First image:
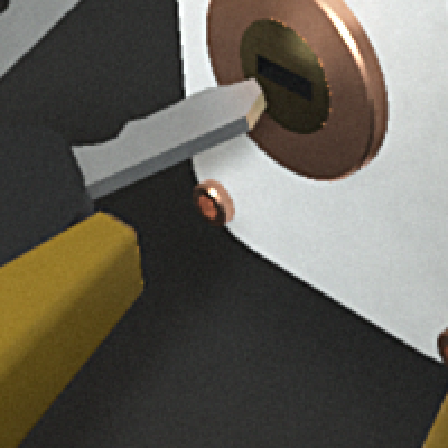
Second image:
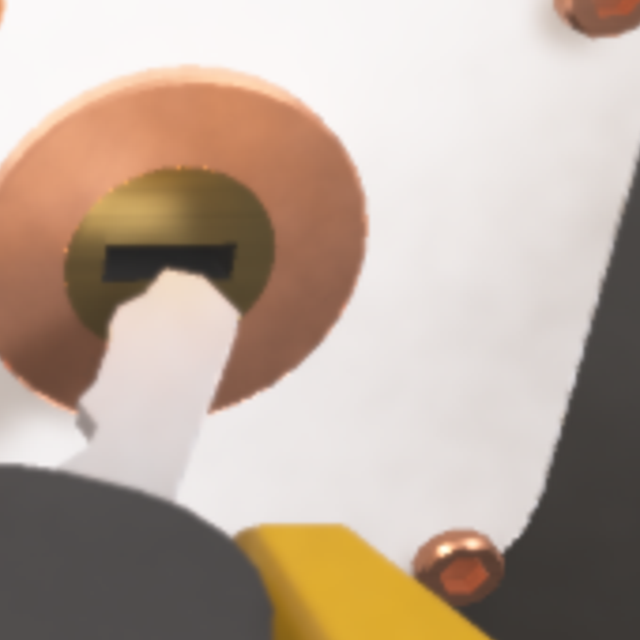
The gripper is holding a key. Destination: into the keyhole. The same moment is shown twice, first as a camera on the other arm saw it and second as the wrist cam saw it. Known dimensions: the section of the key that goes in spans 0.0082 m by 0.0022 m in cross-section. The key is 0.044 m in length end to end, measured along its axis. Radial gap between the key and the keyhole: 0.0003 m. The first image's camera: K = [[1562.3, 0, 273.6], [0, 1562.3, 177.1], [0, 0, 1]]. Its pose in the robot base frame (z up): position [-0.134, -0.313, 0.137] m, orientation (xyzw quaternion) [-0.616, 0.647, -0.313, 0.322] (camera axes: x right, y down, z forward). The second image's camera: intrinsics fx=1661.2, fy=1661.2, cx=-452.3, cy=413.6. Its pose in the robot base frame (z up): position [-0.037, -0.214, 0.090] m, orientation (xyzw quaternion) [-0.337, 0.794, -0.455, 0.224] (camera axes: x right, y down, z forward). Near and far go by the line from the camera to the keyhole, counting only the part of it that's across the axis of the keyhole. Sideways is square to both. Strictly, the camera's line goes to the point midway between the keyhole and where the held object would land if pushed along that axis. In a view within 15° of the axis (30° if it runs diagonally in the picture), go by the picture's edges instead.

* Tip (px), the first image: [260, 91]
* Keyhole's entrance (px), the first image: [284, 77]
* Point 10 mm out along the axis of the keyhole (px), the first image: [220, 114]
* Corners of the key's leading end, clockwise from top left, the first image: [254, 78], [261, 90], [266, 105], [258, 92]
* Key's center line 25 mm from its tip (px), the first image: [52, 182]
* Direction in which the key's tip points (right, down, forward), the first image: [0.91, -0.40, 0.11]
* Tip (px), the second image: [182, 286]
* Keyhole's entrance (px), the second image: [168, 262]
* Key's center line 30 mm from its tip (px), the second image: [56, 597]
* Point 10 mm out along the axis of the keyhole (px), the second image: [207, 326]
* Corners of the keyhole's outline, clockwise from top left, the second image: [106, 245], [236, 243], [230, 279], [101, 281]
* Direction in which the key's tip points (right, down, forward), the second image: [0.47, -0.63, 0.61]
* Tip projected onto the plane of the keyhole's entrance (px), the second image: [168, 263]
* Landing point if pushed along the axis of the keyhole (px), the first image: [284, 77]
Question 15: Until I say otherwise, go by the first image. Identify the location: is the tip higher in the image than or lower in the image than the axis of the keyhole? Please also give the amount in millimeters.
0.0 mm
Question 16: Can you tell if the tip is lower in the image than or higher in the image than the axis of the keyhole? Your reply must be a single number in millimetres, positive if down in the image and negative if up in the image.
0.0
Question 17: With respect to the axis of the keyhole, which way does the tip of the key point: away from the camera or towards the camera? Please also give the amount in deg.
Towards, 28°
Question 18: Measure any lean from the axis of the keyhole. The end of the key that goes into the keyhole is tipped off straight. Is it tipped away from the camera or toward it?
toward
